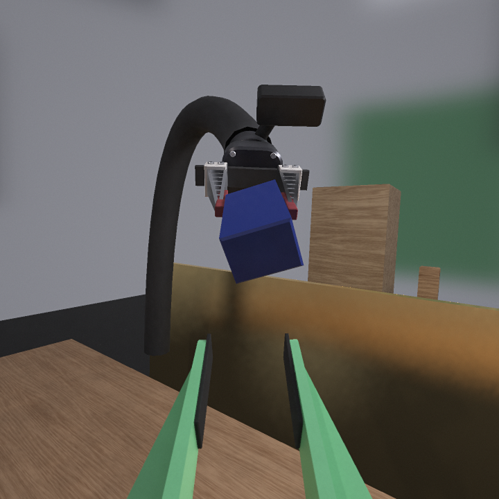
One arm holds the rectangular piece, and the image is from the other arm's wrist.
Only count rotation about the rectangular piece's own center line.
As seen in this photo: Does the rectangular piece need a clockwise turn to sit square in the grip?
Yes
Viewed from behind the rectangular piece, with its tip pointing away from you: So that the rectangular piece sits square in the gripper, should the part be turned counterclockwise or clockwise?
Counterclockwise
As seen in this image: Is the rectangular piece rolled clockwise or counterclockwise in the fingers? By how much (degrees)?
Counterclockwise, 20 degrees
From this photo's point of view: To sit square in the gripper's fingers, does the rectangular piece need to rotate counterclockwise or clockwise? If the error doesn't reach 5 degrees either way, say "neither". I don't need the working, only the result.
Clockwise
